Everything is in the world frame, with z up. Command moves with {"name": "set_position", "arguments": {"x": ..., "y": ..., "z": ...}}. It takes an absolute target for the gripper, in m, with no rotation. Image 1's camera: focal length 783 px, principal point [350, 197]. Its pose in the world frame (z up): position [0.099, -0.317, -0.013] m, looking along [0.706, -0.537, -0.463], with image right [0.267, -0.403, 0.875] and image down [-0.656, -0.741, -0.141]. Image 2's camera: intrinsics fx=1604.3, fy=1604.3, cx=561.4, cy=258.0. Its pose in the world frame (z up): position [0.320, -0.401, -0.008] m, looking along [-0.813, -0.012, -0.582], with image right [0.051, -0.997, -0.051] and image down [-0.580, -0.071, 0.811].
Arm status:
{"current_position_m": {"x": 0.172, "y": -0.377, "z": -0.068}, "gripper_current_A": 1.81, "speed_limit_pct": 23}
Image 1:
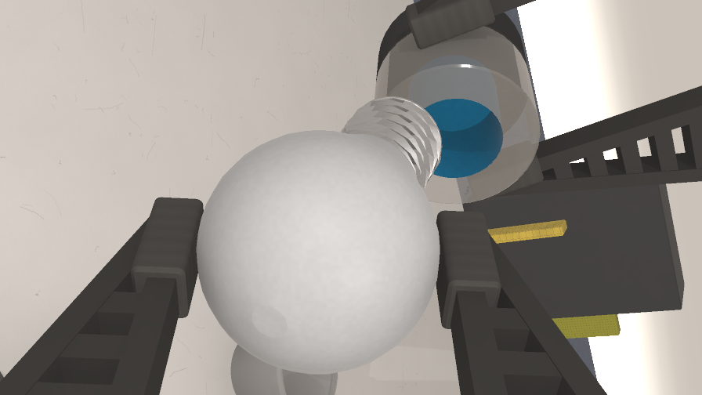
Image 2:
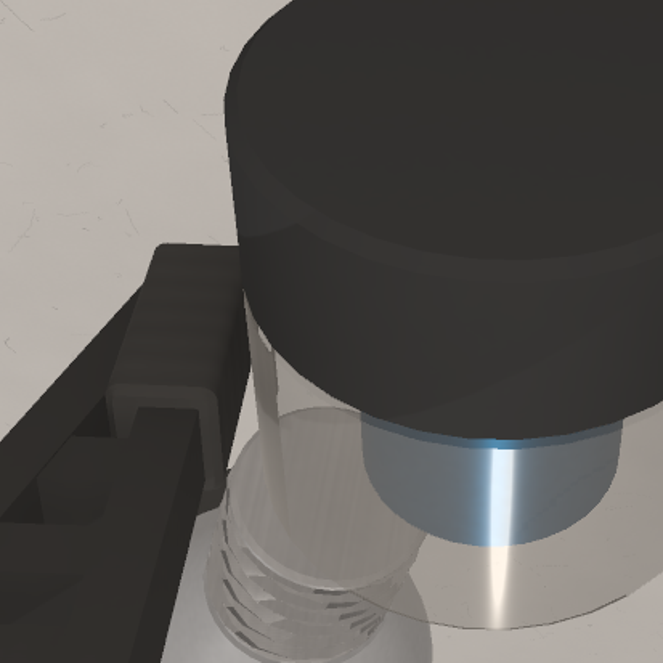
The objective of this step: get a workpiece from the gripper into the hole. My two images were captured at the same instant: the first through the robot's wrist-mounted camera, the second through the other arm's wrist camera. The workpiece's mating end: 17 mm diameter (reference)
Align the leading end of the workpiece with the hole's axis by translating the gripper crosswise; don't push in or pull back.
{"name": "set_position", "arguments": {"x": 0.173, "y": -0.390, "z": -0.062}}
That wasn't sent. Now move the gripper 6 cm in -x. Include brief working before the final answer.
Now at {"x": 0.172, "y": -0.377, "z": -0.068}
Move by {"x": -0.060, "y": 0.000, "z": 0.000}
x: 0.172 - 0.060 = 0.112
y: -0.377 + 0.000 = -0.377
z: -0.068 + 0.000 = -0.068
Final answer: {"name": "set_position", "arguments": {"x": 0.112, "y": -0.377, "z": -0.068}}
